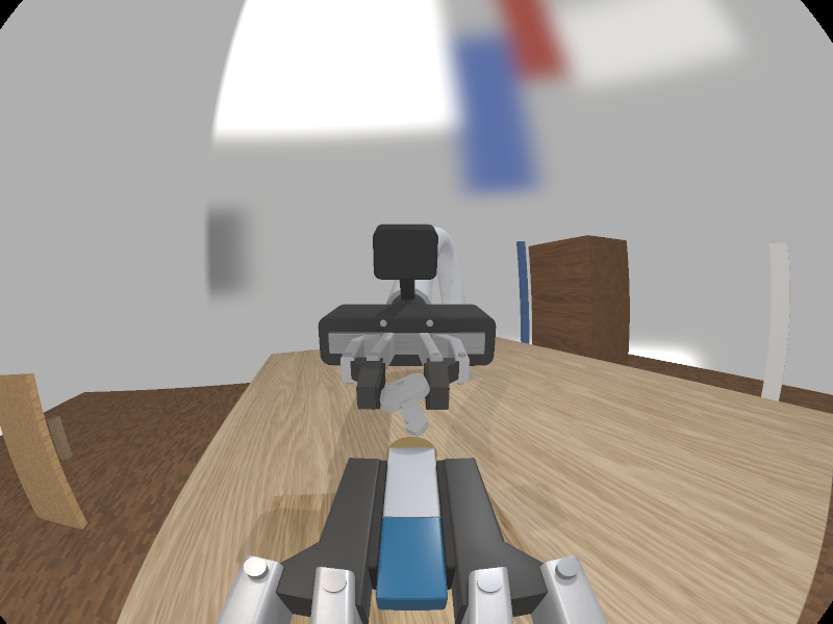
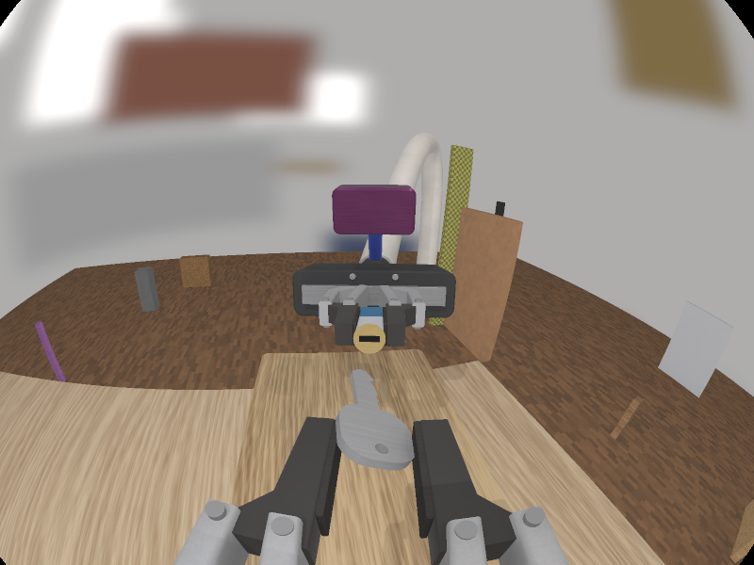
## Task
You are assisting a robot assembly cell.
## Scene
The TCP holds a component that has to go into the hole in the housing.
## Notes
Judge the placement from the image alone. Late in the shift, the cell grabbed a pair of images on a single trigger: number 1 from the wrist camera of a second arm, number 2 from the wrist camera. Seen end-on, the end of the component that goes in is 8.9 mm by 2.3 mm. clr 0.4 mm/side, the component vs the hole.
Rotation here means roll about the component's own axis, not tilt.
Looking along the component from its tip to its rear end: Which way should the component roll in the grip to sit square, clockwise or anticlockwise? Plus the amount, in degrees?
clockwise, 24 degrees
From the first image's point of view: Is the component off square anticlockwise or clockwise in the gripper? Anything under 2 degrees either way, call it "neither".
anticlockwise
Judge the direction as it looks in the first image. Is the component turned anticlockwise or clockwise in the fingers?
anticlockwise
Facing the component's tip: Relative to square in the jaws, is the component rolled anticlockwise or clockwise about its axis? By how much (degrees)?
anticlockwise, 24 degrees
